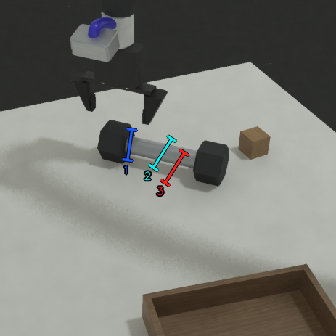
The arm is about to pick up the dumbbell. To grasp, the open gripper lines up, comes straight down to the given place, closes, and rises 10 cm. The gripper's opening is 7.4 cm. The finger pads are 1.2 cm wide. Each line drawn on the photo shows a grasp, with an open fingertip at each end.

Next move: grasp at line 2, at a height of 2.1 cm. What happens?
It's held firmly, and lifts cleanly.
